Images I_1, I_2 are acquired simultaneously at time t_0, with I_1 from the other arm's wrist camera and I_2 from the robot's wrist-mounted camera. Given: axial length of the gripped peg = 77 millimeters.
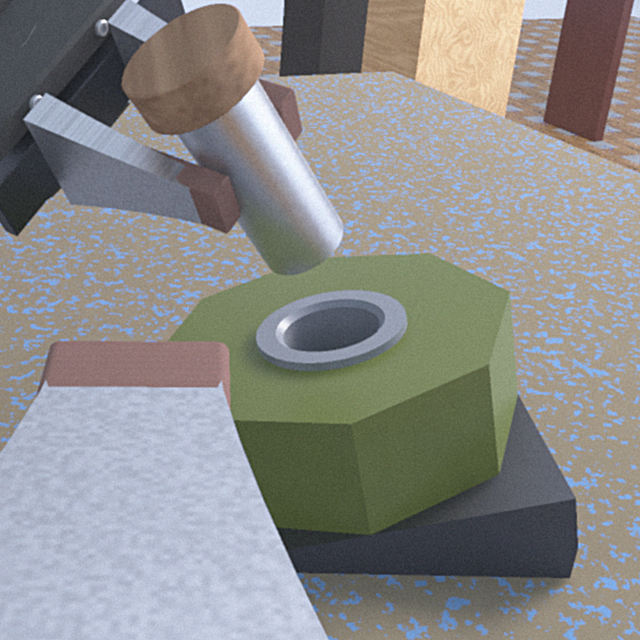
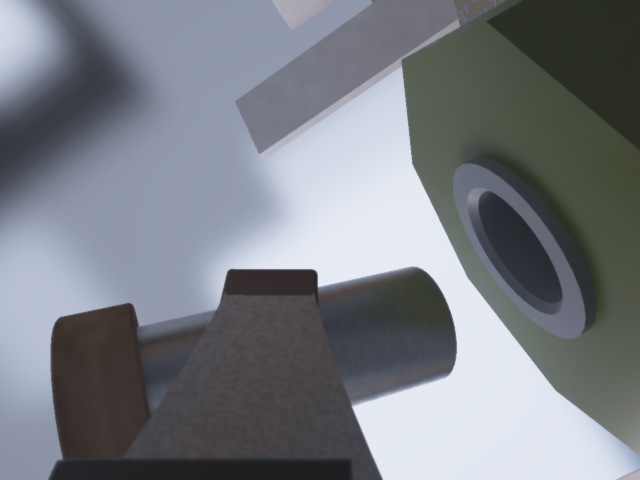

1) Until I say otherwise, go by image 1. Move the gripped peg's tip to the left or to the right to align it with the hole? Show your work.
Tip at (304, 242), hole at (330, 324)
Gap along the axis ≈ 28.4 mm
Pushed straight in, it lands at (318, 321)
Its miss has a component of 10.8 px to the left
Scale that way ≈ 3.05 px/mm
Offset = 10.8 / 3.05 = 3.5 mm
Final answer: Right
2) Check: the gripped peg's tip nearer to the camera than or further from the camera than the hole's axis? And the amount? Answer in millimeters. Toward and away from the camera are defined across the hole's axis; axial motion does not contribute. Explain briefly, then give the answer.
Image 1: tip at (304, 242), hole at (330, 324)
Image 2: tip at (423, 322), hole at (510, 251)
Let g be the gap along the axis, d the offset away from image 1's camera, and s the offset to the right in image 1
s ≈ -3.5 mm
In image 1 it looks 26.9 mm out along the axis: 0.89 g + 0.45 d = 26.9
In image 2 it looks 3.8 mm across the axis (down is positive): 1.0 d - 0.09 s = 3.8
Solving: g = 28.5 mm, d = 3.5 mm
Final answer: Further, 3.5 mm
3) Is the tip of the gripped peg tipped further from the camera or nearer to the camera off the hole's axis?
Further
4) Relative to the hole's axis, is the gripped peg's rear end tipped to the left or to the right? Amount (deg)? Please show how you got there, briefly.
Tip at (304, 242)
50 mm back along its center line: (227, 124)
If it were straight, that would be at (275, 86)
The difference has a component of 52.1 px to the left
At about 3.47 px/mm, that's 52.1 / 3.47 = 15.0 mm
Its rear end leans asin(15.0 / 50) = 17° that way, so its tip points to the right
Final answer: Left, 17 degrees
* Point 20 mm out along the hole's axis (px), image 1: (320, 269)
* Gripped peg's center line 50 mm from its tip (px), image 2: (213, 377)
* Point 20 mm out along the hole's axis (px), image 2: (442, 292)
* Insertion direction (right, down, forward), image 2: [0.86, -0.50, 0.05]
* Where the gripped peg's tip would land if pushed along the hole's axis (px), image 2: (524, 262)
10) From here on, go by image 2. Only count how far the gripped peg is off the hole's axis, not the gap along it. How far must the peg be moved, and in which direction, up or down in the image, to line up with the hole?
3.9 mm up
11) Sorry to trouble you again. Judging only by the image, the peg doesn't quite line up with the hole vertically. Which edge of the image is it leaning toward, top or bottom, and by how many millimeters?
Bottom, 3.9 mm
